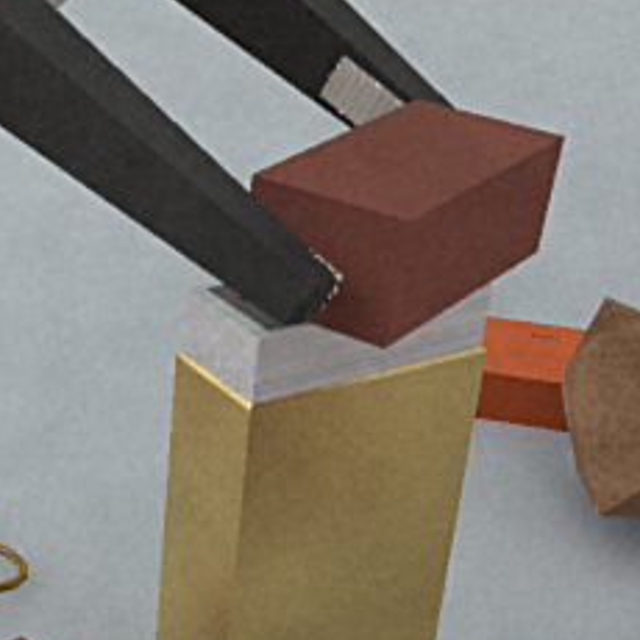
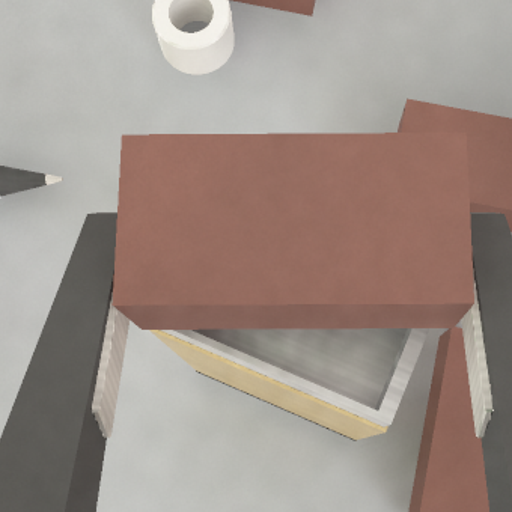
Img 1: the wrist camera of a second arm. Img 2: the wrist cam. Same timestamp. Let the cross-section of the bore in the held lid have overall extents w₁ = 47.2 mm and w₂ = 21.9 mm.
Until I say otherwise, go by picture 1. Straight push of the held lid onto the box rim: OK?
No. Tilt the held lid's top 2° to the left, pivoting on its lower end. Roll it 23° clockwise, as seen from its top. Move the held lid 8.0 mm to the left and 5.5 mm away from the viewer. Then push it straight on.

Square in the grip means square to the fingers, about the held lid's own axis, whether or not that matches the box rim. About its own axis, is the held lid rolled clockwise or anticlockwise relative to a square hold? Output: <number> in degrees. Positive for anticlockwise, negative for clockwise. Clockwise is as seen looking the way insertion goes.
0
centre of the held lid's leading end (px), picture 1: (391, 275)
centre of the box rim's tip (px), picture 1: (339, 285)
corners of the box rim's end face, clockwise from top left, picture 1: (186, 288), (411, 239), (491, 283), (258, 338)
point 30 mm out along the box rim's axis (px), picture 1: (360, 111)
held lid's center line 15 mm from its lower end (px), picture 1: (407, 187)
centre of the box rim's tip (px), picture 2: (289, 314)
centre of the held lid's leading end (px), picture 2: (297, 253)
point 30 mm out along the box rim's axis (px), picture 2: (288, 279)
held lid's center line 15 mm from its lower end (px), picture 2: (294, 227)
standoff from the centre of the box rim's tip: 5.1 mm
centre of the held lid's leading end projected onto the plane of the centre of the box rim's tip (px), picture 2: (297, 259)
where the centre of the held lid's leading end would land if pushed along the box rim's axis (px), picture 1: (387, 304)
